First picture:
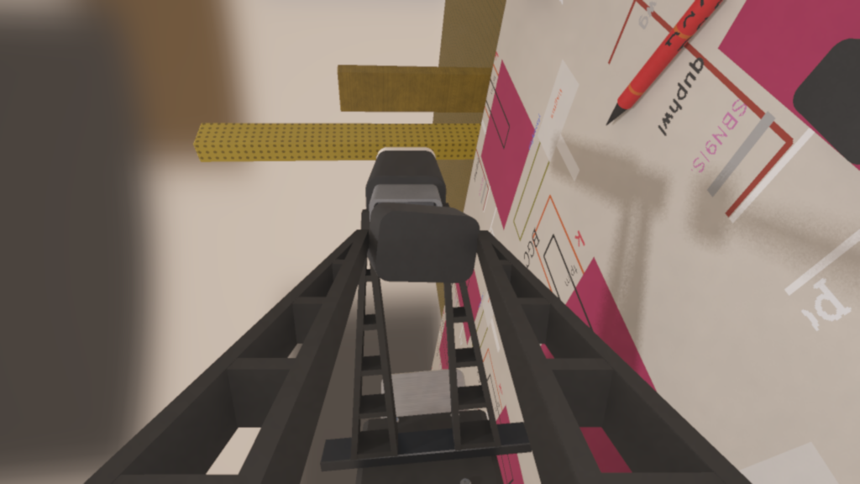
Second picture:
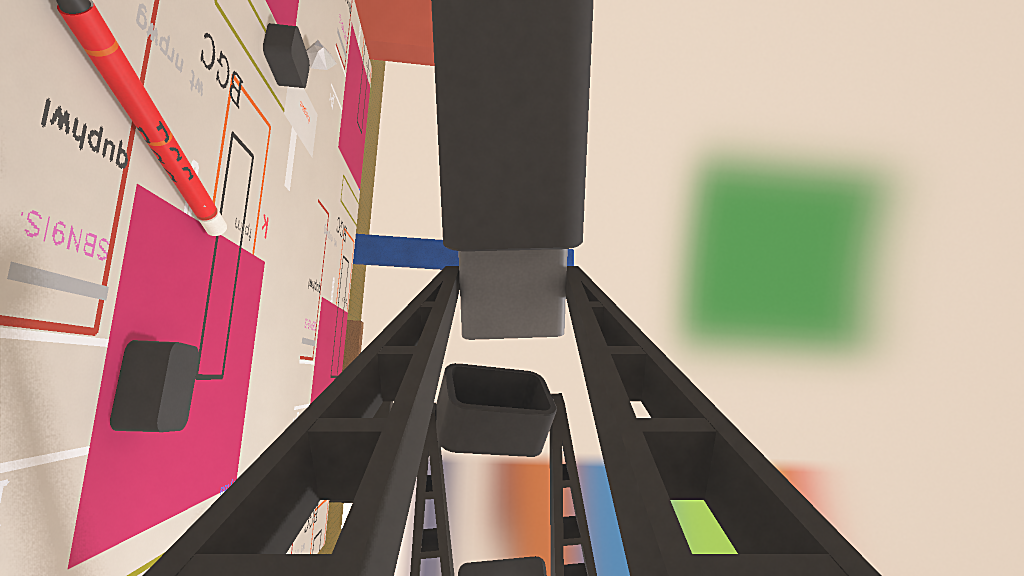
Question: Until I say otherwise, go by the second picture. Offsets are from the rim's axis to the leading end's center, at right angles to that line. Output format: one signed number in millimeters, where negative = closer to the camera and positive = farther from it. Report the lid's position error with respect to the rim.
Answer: 1
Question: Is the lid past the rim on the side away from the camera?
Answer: Yes
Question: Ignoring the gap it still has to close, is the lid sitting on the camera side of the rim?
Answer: No
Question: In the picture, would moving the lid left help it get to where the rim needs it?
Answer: No
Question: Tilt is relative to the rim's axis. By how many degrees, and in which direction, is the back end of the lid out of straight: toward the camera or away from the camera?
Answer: 4°, away from the camera
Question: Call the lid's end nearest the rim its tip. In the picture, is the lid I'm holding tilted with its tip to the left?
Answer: No
